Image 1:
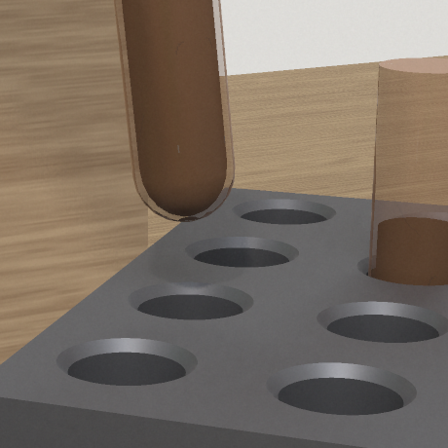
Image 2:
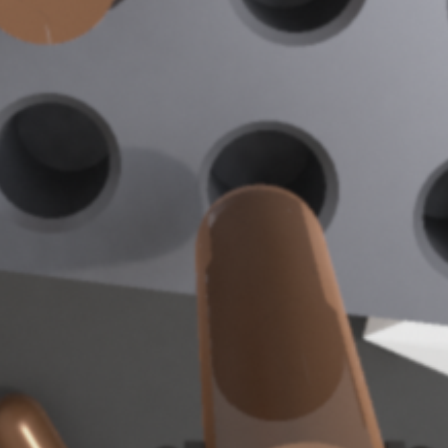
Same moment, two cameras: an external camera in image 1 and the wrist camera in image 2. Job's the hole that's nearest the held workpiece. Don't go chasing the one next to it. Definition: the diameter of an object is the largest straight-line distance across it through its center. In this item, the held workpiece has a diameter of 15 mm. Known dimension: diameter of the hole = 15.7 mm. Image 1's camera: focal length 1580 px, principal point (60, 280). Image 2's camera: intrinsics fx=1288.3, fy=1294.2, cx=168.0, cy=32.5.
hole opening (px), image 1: (190, 300)
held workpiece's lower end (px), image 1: (188, 219)
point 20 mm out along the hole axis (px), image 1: (192, 168)
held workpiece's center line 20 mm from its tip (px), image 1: (175, 85)
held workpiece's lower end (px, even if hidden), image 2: (255, 224)
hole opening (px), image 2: (267, 191)
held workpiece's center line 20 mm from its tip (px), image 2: (268, 300)
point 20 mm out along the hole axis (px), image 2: (277, 238)
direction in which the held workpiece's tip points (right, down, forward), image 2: [0.00, -0.26, 0.97]
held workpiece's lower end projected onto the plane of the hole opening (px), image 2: (251, 197)
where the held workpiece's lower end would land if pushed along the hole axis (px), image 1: (187, 295)
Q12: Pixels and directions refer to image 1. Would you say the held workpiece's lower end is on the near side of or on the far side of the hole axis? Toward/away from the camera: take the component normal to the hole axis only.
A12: far side
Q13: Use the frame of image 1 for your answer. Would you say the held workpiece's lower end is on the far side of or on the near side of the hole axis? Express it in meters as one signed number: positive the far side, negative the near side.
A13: 0.0022
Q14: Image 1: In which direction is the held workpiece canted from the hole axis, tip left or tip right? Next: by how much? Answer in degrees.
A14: right, 6 degrees
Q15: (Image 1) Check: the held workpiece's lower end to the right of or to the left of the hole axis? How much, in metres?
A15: left, 0.0005 m
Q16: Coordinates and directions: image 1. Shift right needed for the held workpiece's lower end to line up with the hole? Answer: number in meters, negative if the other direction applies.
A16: 0.0005
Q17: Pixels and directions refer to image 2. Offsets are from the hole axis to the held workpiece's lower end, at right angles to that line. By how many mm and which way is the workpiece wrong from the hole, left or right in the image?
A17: 2.2 mm left
